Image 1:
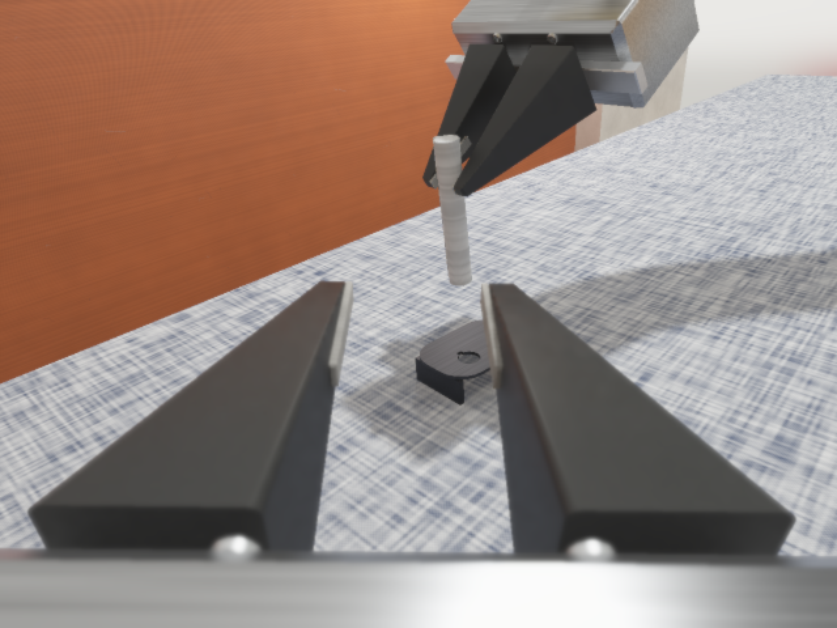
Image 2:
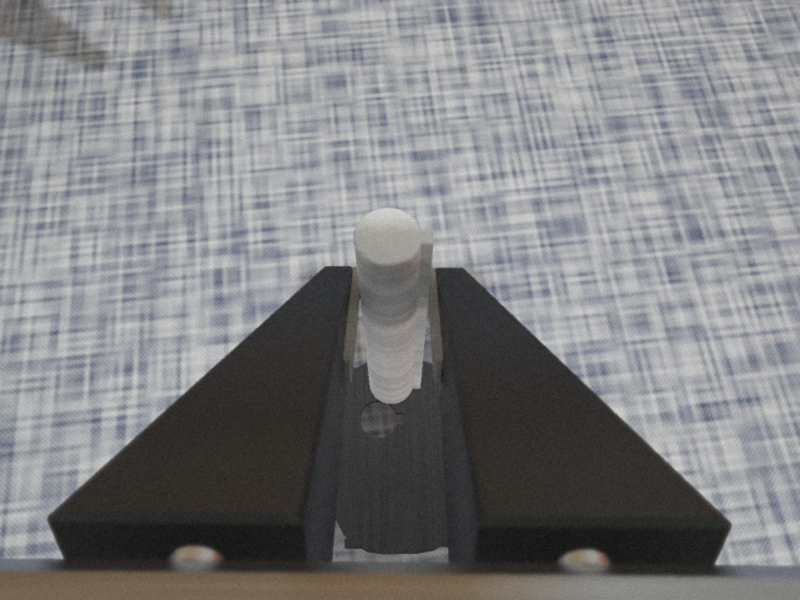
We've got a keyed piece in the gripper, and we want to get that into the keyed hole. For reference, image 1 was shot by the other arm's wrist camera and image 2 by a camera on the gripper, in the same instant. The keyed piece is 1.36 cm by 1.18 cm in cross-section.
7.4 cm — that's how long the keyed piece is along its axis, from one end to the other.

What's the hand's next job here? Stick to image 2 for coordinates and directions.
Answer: Swing the keyed piece's rear end 6 deg down in the image, pivoting on its bottom. Move the keyed piece 4 mm left and 1 mm down in the image. Then guide it straight in.
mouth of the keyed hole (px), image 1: (469, 357)
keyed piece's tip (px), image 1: (460, 280)
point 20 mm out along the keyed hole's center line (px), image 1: (468, 325)
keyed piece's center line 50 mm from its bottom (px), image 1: (451, 188)
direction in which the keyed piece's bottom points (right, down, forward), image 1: [0.12, 0.84, 0.53]
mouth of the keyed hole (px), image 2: (378, 418)
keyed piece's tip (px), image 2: (391, 383)
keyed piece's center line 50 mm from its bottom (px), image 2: (389, 298)
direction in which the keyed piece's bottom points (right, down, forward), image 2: [0.00, 0.46, 0.89]
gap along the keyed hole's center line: 45 mm
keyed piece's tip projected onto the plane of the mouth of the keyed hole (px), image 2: (391, 416)
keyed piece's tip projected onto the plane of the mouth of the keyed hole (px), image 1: (462, 355)
